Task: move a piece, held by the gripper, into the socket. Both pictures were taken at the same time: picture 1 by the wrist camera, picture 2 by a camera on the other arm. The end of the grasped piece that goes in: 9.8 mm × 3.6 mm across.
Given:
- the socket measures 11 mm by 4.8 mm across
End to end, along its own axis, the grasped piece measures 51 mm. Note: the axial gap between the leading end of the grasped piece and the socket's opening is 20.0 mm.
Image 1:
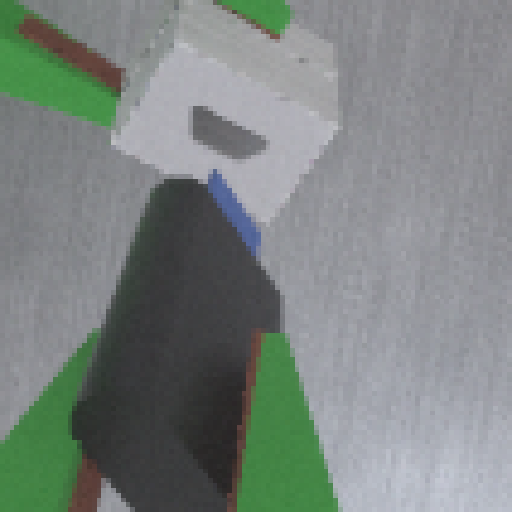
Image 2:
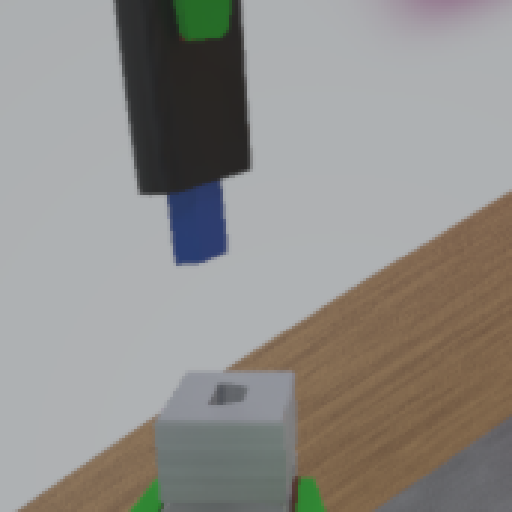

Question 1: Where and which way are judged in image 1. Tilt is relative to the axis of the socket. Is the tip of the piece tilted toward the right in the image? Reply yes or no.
yes

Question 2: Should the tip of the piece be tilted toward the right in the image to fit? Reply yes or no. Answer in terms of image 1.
no

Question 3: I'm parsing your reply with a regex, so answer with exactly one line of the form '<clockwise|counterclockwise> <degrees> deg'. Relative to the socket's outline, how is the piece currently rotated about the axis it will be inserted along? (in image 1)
clockwise 27.3 deg

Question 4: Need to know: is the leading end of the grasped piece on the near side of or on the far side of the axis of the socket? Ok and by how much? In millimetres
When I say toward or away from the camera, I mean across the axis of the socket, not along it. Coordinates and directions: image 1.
Near side, 2.5 mm

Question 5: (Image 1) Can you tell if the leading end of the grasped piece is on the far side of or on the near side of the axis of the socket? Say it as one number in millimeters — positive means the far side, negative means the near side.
-2.5

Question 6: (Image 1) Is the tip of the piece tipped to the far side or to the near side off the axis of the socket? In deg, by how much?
Far side, 5.6°

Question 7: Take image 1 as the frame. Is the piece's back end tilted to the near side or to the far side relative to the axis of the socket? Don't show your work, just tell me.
Near side
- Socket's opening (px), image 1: [223, 136]
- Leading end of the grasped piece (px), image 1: [226, 208]
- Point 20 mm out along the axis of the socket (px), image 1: [217, 226]
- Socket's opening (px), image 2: [229, 393]
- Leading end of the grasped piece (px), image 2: [205, 257]
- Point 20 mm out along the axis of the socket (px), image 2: [225, 256]
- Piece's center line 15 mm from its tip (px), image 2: [194, 150]
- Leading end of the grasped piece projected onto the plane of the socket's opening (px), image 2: [211, 394]
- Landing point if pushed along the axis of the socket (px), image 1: [232, 119]
